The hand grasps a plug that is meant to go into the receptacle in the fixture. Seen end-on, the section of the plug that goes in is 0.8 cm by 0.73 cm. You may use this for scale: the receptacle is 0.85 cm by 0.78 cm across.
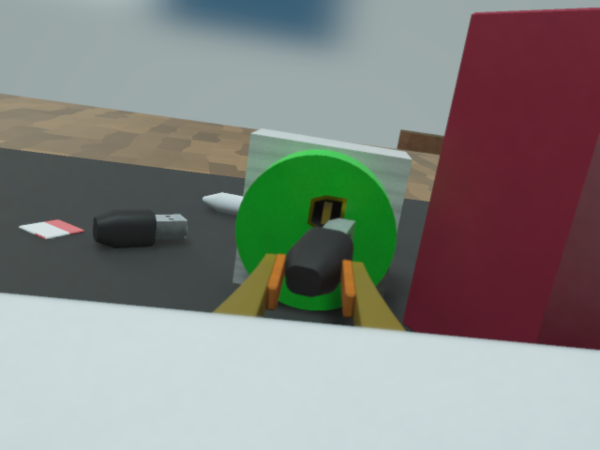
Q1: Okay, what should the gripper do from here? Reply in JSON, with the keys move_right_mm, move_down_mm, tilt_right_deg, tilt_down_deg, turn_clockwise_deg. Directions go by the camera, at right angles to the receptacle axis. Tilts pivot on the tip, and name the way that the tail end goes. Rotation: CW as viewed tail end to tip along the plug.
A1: {"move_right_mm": -4.2, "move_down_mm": -3.8, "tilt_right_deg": 13, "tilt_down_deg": -5, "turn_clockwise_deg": 4}
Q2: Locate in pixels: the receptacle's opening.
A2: (326, 214)
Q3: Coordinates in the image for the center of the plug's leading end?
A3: (341, 232)
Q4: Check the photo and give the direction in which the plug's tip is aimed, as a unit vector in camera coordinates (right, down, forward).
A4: [0.33, -0.32, 0.89]
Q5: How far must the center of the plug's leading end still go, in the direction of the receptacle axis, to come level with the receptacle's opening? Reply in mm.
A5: Hard to tell from nearly end-on: probably 0 to 9 mm. A side view would settle it.
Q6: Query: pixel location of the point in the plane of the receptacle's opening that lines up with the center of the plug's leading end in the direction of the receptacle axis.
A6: (341, 227)
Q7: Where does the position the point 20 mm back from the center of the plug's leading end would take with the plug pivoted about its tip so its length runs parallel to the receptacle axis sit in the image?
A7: (338, 255)
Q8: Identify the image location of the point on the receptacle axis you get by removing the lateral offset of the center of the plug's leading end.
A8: (325, 218)
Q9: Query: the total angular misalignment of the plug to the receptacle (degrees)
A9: 14
